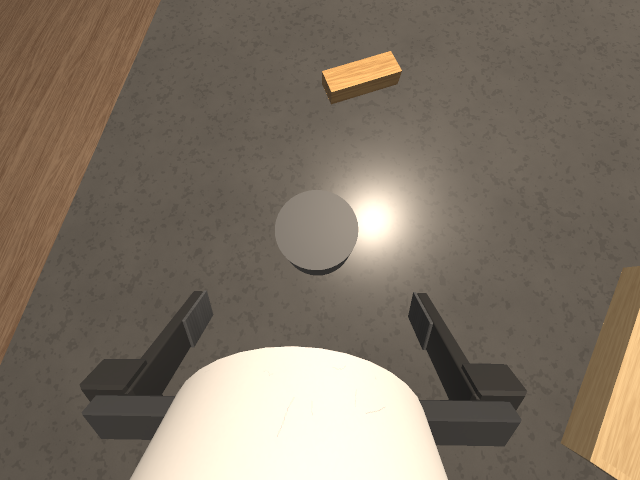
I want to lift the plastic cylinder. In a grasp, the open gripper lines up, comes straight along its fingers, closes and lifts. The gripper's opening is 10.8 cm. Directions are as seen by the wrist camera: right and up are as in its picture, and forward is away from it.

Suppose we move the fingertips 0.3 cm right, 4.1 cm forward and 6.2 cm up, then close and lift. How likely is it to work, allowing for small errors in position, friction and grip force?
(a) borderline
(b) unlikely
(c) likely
b

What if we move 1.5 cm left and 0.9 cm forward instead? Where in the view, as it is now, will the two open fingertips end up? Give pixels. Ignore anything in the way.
(192, 298) and (378, 300)

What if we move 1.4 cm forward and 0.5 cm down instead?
(221, 305) and (401, 307)

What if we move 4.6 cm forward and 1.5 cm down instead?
(239, 306) and (386, 308)

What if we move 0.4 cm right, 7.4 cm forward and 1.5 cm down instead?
(255, 297) and (381, 298)

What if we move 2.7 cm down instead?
(210, 352) and (410, 354)

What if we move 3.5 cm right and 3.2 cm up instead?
(274, 243) and (474, 244)

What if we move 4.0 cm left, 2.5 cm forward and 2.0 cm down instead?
(166, 323) and (332, 325)
